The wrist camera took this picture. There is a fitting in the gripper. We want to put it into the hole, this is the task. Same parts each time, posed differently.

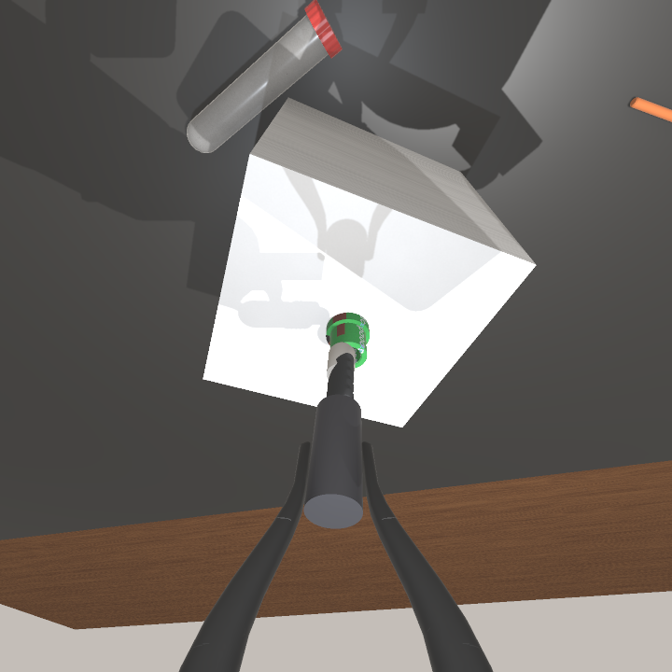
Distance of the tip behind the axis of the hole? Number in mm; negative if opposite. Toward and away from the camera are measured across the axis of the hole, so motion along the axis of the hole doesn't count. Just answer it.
-11.9
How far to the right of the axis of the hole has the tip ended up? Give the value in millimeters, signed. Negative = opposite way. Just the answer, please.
-2.7
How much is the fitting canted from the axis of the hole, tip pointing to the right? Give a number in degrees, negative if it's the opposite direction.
2
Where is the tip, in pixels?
(342, 350)
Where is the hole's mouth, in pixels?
(348, 356)
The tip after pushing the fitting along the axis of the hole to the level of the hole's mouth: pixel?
(341, 336)

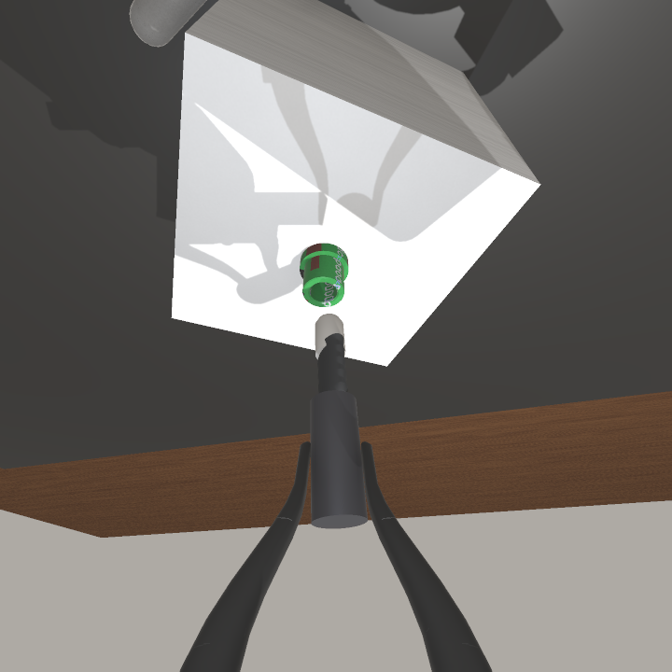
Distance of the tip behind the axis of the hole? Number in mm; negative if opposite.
0.7
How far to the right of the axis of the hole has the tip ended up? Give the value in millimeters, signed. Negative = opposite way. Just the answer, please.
2.4
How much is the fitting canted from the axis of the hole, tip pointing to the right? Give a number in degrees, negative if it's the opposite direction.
-3
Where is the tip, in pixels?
(328, 320)
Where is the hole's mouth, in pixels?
(323, 293)
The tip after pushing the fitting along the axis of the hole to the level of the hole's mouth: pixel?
(329, 294)
